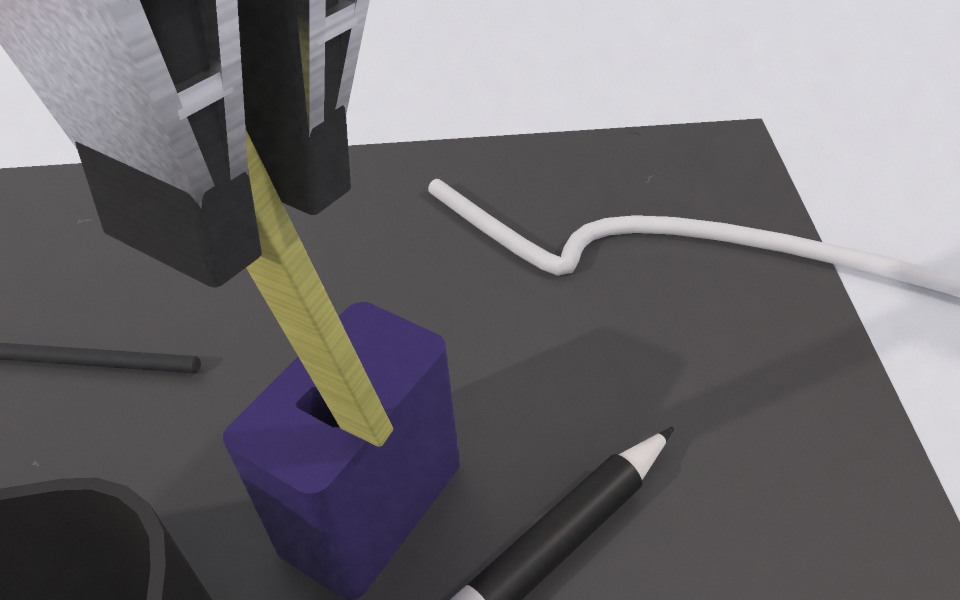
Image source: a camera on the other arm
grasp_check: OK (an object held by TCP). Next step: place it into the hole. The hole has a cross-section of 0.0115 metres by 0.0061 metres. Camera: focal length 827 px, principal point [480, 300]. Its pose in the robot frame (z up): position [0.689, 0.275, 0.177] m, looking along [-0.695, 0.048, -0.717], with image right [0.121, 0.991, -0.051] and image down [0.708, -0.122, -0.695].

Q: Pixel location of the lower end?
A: [366, 427]
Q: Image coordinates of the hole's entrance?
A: [325, 406]
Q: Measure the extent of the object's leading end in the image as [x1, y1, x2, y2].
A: [338, 408, 394, 447]
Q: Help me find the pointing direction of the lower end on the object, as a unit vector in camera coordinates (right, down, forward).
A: [0.17, 0.62, 0.76]
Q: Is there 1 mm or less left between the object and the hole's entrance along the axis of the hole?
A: no
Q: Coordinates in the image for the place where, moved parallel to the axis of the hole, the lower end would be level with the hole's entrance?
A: [369, 439]
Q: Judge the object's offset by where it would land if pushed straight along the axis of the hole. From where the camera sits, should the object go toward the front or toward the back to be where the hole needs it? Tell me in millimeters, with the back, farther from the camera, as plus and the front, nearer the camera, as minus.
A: +10.9 mm
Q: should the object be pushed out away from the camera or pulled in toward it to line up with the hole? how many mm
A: pushed out away from the camera, 10.9 mm
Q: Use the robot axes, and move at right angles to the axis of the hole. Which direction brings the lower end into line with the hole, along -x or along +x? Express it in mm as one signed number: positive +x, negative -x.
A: -9.3
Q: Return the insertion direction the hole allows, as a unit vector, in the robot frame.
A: [0.00, 0.00, -1.00]
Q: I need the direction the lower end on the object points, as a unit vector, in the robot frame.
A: [-0.07, 0.13, -0.99]
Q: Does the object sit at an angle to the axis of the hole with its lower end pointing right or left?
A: right
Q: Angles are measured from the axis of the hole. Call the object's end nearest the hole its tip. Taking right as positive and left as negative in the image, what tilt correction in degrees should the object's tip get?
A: -8°
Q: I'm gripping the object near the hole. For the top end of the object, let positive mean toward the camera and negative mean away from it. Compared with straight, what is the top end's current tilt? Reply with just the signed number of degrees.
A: 2
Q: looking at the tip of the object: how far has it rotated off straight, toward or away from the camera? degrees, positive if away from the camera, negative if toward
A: +2°
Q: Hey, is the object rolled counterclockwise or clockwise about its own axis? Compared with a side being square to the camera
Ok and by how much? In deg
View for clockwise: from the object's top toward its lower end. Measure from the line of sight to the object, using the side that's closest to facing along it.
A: counterclockwise, 30 deg
